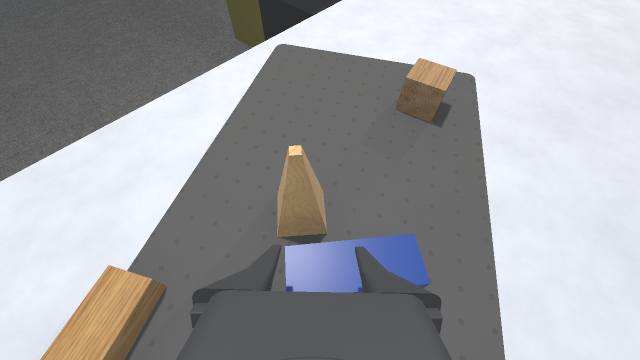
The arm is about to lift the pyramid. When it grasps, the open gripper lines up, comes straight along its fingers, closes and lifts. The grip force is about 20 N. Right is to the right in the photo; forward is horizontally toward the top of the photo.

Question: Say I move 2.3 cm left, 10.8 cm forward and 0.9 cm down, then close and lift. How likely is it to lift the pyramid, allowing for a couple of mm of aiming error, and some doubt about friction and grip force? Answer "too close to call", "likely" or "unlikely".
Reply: too close to call

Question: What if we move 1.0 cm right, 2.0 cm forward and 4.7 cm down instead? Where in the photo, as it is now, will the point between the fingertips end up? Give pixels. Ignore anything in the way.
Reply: (329, 243)

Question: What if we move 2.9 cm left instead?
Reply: (273, 247)

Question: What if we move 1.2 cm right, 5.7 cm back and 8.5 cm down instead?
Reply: (332, 354)
